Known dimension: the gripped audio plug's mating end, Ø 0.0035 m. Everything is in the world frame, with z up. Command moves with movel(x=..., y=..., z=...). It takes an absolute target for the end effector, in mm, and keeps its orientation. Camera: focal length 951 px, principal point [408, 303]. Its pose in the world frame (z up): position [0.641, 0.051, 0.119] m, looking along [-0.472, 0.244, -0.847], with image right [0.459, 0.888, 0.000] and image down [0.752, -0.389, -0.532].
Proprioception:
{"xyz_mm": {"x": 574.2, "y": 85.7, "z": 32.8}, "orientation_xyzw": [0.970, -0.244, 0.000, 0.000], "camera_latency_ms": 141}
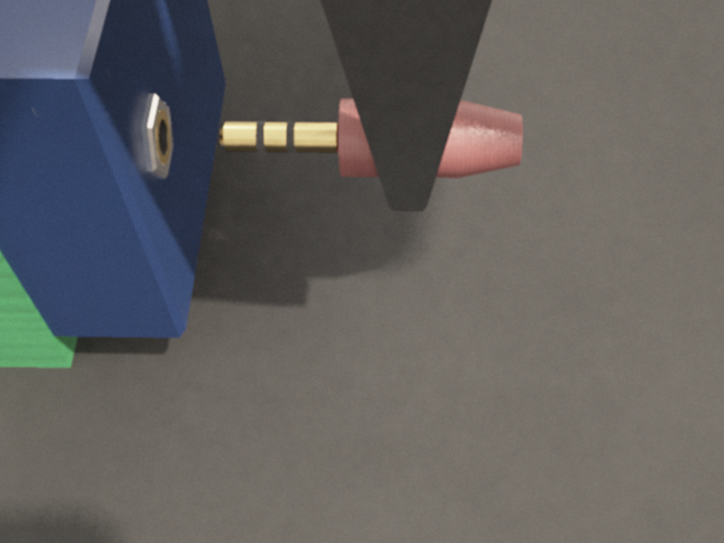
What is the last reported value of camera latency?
141 ms
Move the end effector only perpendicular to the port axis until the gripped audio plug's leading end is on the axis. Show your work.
Now at {"x": 574.2, "y": 85.7, "z": 32.8}
Move by {"x": 0.0, "y": 0.0, "z": -0.2}
x: 574.2 + 0.0 = 574.2
y: 85.7 + 0.0 = 85.7
z: 32.8 - 0.2 = 32.6
Final answer: movel(x=574.2, y=85.7, z=32.6)
